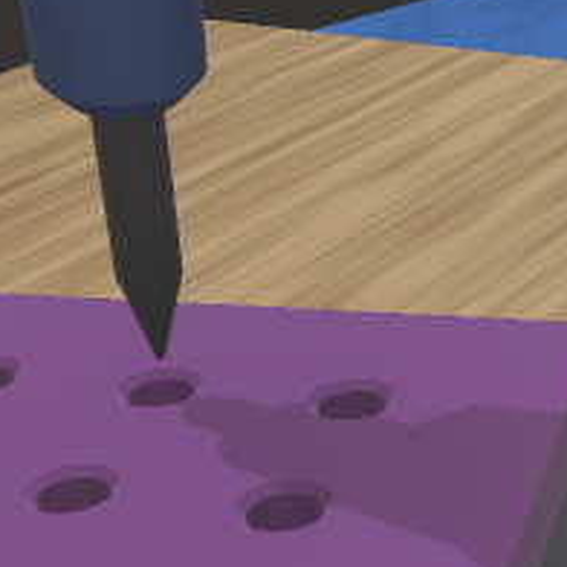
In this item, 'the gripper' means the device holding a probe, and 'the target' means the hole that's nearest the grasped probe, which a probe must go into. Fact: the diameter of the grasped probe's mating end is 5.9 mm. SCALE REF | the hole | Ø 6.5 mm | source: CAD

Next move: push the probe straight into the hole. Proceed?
No. Tilt the probe's top 3° to the left and 10° further from the camera, pivoting on its leading end. Move the probe 0.6 mm to the left and 2.7 mm further from the camera. Then guide it straight in.
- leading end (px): (160, 356)
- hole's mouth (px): (159, 386)
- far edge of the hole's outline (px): (157, 372)
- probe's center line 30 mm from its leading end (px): (115, 28)
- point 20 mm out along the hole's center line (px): (119, 176)

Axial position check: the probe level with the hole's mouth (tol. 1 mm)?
no
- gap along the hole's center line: 4.2 mm
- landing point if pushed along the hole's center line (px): (168, 398)
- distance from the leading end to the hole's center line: 2.8 mm
